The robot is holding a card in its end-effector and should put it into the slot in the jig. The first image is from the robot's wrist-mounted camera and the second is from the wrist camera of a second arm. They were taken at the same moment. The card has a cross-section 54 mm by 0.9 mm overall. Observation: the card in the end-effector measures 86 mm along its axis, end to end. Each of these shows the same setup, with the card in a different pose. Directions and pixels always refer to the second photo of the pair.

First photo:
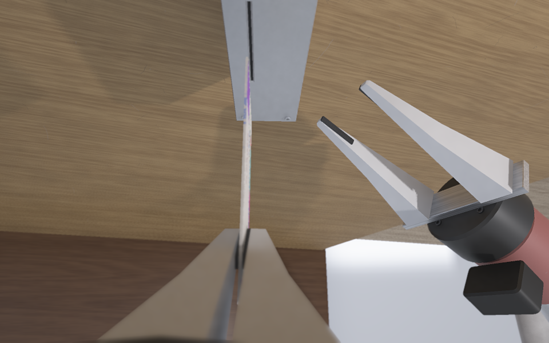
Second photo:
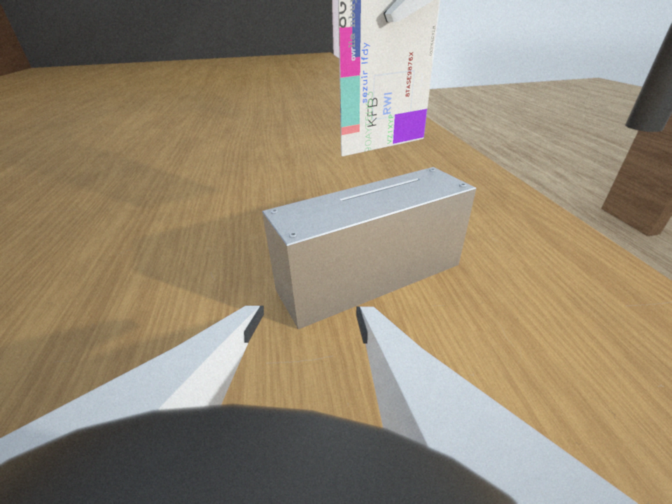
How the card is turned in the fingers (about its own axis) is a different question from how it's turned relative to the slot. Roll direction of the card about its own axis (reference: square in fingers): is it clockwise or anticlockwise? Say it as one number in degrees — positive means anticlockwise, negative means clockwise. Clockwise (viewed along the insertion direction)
0
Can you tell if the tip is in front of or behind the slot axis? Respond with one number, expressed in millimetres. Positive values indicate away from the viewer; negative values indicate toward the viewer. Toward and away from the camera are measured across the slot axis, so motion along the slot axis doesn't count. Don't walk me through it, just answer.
0
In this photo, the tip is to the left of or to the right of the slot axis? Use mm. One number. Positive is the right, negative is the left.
0

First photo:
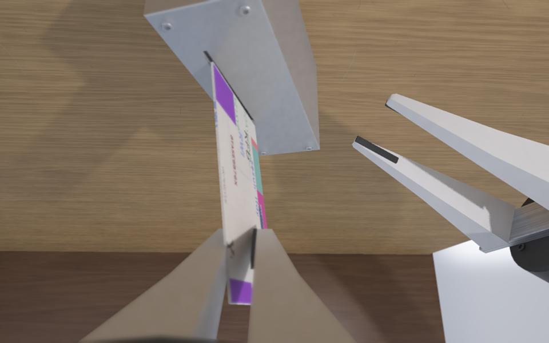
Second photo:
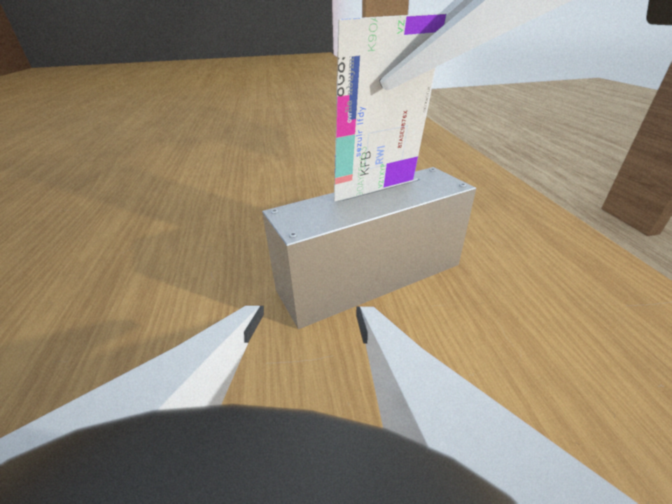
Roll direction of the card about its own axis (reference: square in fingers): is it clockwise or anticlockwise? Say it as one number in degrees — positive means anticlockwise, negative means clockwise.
16
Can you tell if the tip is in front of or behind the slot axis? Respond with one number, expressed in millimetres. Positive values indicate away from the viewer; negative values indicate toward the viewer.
-3
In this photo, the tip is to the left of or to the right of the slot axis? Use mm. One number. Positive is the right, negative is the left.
-4
